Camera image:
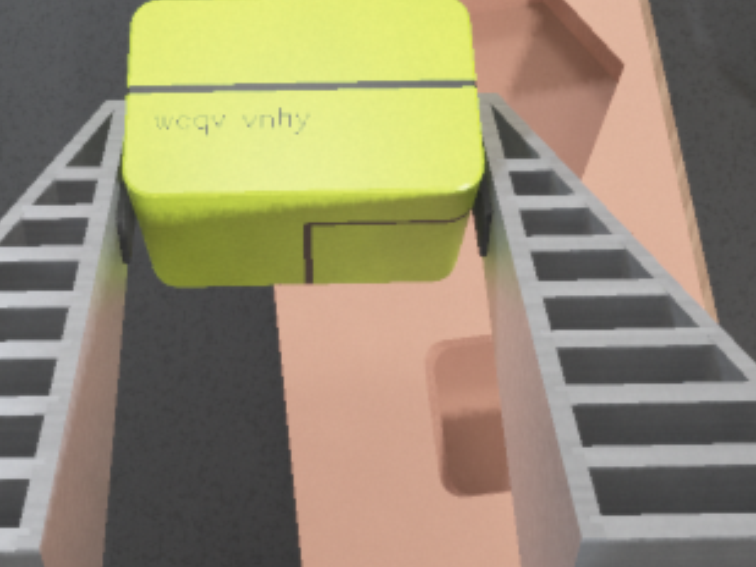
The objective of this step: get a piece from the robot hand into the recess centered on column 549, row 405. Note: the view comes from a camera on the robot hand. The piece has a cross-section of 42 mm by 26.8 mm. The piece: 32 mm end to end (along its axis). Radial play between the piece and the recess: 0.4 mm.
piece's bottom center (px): (303, 194)
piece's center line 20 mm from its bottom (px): (302, 133)
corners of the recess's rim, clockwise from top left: (420, 343), (655, 312), (687, 472), (442, 500)
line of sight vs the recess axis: 3°
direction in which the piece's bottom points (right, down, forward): [0.01, 0.49, 0.87]
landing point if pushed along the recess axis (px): (376, 260)
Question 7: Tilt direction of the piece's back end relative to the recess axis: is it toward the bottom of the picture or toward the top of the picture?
up
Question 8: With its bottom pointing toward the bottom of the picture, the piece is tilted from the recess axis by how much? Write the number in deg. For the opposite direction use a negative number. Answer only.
+12
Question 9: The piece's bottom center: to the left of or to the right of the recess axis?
left
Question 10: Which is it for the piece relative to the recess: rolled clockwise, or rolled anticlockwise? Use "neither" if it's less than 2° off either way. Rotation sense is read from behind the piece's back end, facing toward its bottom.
clockwise
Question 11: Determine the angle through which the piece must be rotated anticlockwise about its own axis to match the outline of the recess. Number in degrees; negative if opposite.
+4
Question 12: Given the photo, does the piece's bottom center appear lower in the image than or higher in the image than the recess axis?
higher
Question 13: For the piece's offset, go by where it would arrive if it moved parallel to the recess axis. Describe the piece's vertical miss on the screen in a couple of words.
Too far up
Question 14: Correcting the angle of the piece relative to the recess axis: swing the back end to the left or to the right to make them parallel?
left
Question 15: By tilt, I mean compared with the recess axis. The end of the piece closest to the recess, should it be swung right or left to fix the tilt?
It should be swung right.
